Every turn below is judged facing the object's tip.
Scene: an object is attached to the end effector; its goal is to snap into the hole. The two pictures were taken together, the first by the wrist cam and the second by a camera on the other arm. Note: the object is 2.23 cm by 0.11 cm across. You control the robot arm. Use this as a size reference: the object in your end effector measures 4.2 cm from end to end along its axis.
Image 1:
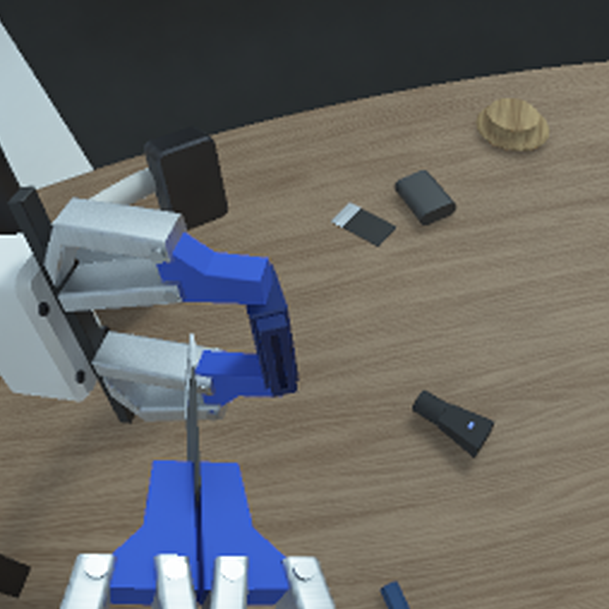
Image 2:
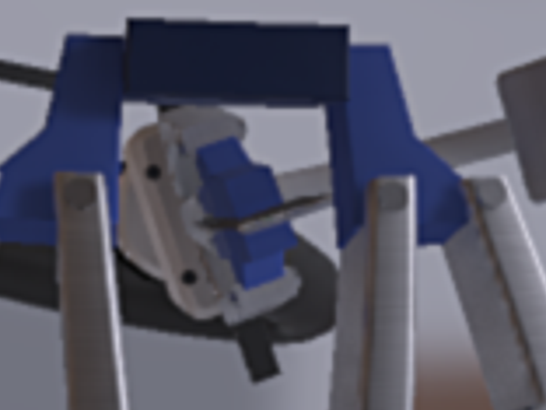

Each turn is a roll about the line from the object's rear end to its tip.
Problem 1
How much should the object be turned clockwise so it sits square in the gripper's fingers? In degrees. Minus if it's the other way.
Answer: -3
